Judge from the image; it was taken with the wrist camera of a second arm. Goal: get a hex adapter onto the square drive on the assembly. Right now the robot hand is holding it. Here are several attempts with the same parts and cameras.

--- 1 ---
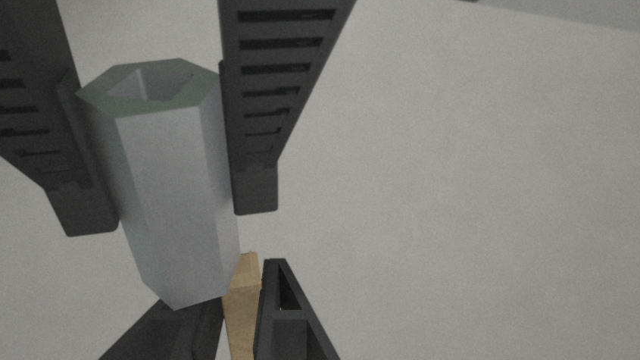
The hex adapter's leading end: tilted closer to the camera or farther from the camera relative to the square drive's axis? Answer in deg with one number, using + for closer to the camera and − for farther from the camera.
0.0
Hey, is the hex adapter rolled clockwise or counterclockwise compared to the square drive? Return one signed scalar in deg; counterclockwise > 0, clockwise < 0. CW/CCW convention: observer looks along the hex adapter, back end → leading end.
-20.5
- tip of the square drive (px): [238, 264]
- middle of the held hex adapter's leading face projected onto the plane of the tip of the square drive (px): [194, 271]

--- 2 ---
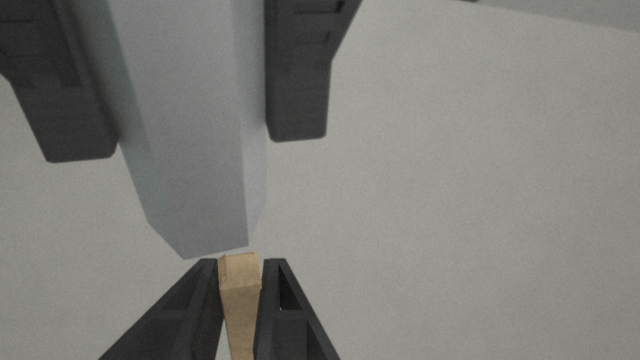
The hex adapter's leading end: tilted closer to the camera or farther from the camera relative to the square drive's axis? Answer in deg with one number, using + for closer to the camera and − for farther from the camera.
-7.0
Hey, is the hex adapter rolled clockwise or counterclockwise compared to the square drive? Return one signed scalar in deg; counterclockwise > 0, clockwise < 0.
-24.7
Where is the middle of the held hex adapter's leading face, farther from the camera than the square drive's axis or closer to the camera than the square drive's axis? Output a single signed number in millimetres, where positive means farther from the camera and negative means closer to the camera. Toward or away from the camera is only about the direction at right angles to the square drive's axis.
-4.6
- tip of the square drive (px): [238, 264]
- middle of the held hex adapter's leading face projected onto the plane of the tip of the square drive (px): [221, 284]

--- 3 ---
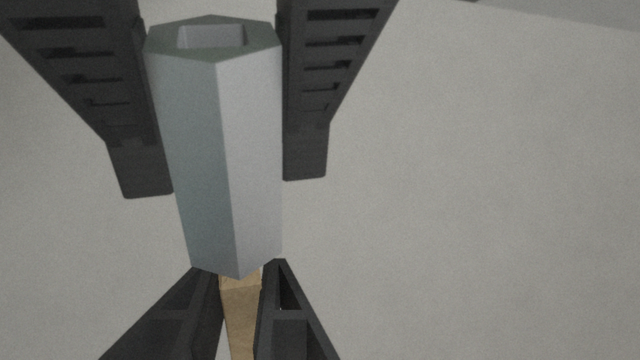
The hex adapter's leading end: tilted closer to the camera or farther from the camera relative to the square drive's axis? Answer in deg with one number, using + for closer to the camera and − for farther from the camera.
0.0
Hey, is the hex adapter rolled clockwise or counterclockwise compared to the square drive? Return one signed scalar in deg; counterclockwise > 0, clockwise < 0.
0.0
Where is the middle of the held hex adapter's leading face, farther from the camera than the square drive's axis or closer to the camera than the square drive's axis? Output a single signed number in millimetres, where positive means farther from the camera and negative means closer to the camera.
0.0
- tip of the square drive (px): [238, 264]
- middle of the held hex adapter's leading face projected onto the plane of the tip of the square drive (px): [238, 264]

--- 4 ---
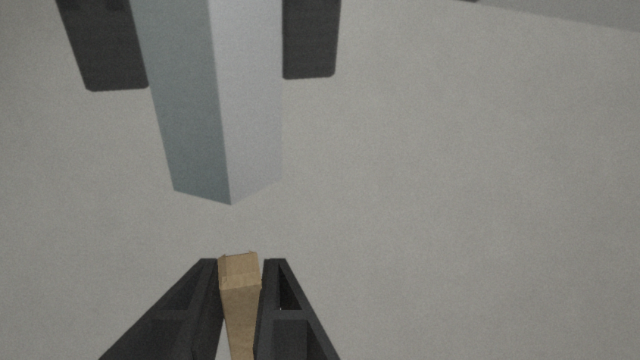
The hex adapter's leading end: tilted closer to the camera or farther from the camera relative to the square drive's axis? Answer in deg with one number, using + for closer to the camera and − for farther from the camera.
-0.6
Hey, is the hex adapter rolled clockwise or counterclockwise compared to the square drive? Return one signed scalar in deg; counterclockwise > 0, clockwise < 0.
0.0
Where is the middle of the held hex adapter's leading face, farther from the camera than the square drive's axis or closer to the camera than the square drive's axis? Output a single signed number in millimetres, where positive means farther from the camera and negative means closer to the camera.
0.0
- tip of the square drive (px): [238, 264]
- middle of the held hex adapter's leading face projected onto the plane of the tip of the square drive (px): [238, 264]

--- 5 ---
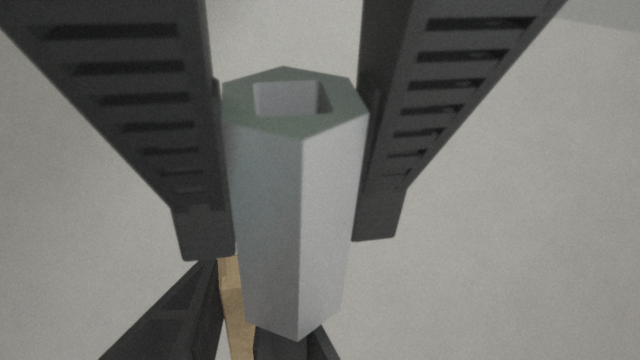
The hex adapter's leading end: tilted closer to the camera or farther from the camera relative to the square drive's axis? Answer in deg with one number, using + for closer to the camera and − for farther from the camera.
0.0
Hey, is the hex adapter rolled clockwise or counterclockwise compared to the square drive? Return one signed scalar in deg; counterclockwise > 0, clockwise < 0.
-3.6
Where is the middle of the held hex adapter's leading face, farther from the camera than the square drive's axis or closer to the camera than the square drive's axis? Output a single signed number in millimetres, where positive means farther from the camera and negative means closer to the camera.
-11.0
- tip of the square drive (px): [238, 264]
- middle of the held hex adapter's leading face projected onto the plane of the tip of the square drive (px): [290, 302]

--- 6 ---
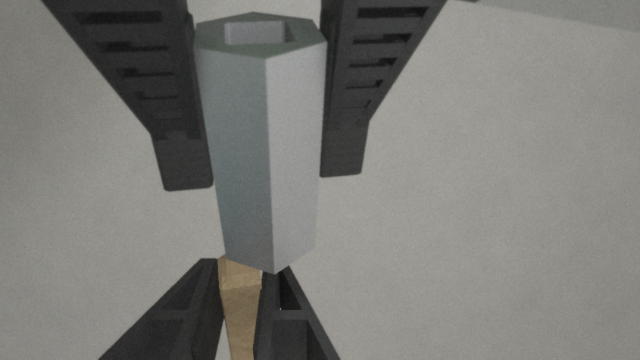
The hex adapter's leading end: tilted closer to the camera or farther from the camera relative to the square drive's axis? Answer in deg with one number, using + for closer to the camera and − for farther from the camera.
0.0
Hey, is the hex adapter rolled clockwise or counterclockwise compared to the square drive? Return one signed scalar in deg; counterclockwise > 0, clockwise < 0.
-1.9
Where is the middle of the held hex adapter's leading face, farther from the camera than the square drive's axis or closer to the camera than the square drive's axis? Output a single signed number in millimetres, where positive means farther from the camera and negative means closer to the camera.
0.4
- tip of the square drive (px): [238, 264]
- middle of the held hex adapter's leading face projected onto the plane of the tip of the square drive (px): [269, 259]

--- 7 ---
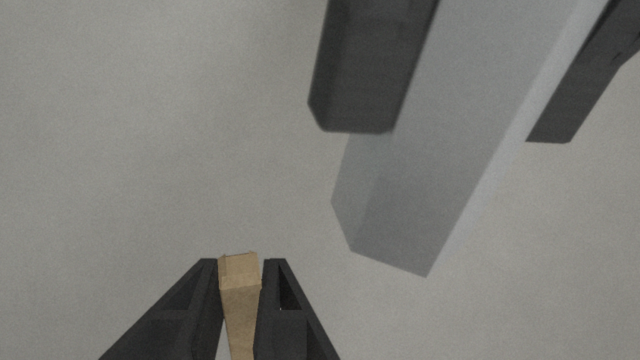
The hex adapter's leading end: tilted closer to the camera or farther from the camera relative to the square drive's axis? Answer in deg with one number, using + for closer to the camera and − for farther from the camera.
3.1
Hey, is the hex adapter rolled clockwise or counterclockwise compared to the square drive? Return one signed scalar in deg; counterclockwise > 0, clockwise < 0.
0.0
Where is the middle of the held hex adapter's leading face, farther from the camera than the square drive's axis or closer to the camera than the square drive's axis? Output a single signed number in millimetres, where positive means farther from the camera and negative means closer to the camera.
-12.8
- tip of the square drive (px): [238, 264]
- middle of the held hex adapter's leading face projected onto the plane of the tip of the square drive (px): [369, 321]
